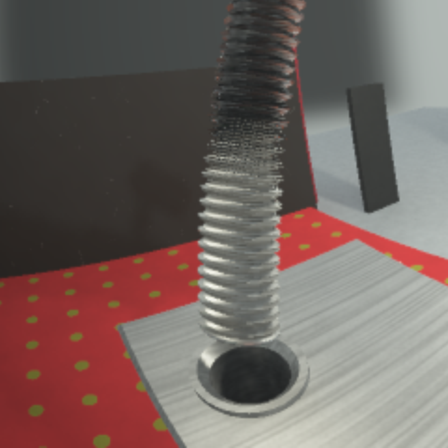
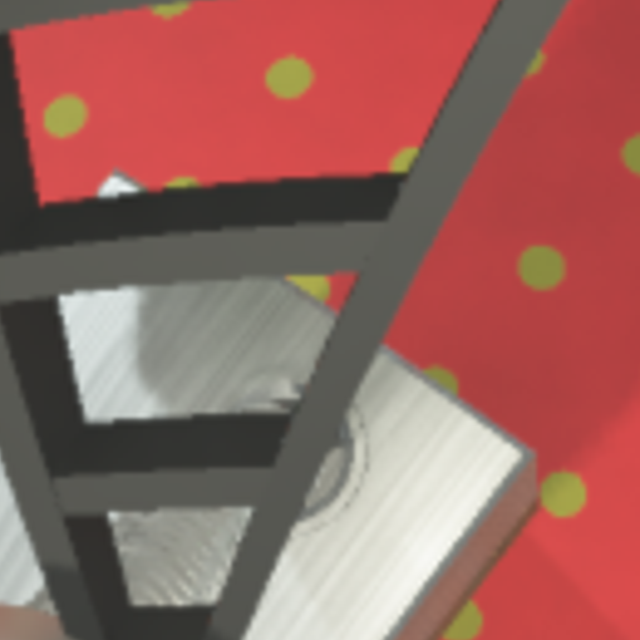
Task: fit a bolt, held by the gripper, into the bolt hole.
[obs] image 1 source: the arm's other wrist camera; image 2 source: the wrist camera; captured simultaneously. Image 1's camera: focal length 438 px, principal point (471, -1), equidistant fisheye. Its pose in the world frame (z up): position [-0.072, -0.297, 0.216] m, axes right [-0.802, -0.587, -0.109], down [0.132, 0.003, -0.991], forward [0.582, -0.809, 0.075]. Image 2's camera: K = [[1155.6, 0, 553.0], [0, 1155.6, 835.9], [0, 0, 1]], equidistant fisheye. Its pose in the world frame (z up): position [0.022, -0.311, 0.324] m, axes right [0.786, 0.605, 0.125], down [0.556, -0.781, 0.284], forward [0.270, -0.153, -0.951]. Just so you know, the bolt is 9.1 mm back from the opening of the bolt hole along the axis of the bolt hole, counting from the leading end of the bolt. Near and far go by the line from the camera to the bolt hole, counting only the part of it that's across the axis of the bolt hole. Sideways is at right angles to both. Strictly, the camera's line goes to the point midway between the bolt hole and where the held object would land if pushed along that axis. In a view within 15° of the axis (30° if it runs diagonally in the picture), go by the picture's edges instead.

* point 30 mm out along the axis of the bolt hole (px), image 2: (226, 422)
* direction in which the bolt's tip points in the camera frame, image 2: [0.02, -0.56, 0.83]
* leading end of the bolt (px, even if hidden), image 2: (267, 457)
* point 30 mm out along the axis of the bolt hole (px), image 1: (210, 246)
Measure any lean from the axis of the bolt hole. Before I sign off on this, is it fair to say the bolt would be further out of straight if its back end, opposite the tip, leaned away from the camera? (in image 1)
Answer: Yes
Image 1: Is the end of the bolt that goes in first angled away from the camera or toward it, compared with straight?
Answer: toward
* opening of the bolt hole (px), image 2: (282, 453)
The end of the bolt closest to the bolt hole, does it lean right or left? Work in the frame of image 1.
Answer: It leans left.
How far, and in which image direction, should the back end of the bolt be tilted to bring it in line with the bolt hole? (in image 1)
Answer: 15° to the left
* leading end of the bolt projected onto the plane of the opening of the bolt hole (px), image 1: (250, 361)
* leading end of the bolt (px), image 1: (239, 330)
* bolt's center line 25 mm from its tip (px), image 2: (215, 516)
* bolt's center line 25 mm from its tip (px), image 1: (240, 207)
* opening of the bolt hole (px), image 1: (247, 367)
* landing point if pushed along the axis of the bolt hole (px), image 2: (282, 465)
